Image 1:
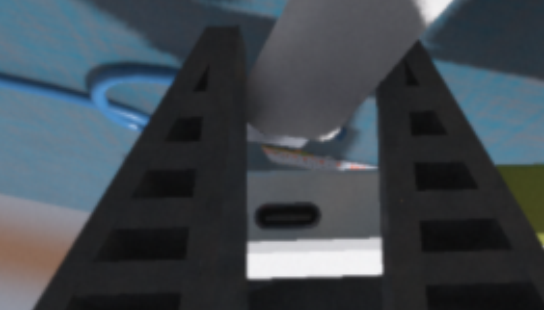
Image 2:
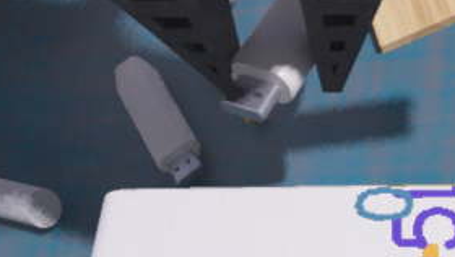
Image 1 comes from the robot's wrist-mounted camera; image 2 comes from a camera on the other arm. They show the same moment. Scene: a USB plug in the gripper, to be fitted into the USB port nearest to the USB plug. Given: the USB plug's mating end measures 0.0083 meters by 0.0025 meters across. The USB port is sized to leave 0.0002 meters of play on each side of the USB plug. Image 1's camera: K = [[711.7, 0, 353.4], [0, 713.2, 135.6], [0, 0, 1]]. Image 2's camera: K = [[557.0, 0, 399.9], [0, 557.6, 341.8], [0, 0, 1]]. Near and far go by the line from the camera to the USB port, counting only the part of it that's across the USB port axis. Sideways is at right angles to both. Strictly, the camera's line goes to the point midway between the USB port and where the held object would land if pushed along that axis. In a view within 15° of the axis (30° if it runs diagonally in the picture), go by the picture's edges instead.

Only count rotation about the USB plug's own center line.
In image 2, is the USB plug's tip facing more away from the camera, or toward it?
Toward
